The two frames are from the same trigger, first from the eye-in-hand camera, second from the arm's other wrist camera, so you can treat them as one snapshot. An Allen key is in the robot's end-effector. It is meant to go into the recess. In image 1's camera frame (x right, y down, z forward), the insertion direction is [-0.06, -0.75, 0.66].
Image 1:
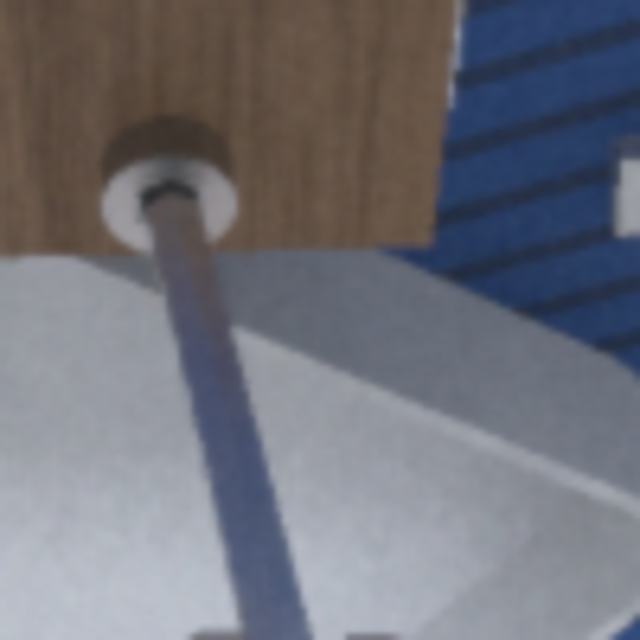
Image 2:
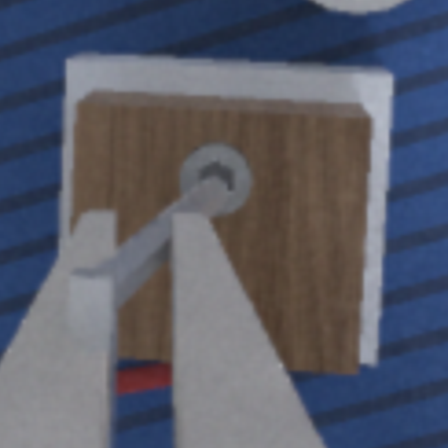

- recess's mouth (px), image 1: (169, 206)
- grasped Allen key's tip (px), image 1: (170, 213)
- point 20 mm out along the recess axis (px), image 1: (178, 378)
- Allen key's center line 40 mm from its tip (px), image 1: (264, 585)
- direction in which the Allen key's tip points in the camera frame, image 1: [-0.20, -0.74, 0.65]
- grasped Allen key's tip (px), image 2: (214, 191)
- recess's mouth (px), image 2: (215, 180)
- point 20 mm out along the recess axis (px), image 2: (210, 201)
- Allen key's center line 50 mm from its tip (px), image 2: (145, 252)
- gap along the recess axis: 2 mm
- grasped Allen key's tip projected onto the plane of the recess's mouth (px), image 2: (214, 189)
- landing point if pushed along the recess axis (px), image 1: (169, 194)
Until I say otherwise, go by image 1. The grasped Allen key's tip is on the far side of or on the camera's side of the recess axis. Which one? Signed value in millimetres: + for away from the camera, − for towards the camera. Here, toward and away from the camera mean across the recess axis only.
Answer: -1
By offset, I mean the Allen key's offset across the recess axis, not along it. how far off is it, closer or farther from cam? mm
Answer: closer, 1 mm
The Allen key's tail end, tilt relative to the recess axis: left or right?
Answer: right
